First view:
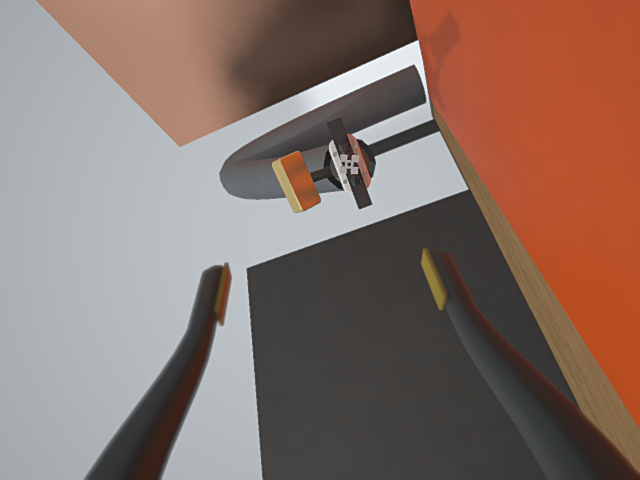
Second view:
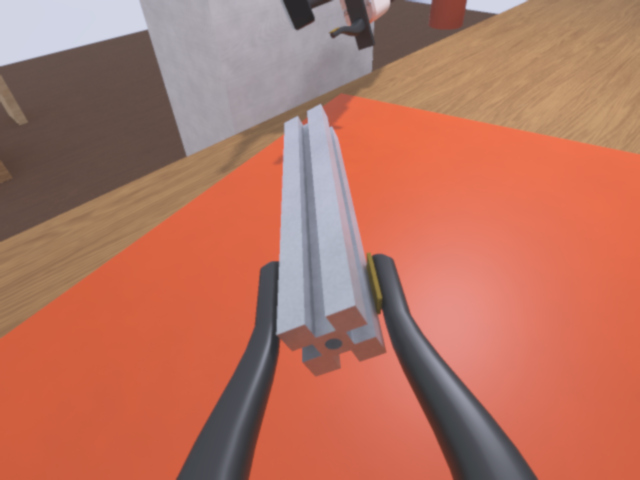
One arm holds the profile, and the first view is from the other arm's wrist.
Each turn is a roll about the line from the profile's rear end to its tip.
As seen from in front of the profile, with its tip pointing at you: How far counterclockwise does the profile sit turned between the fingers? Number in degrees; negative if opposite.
-24
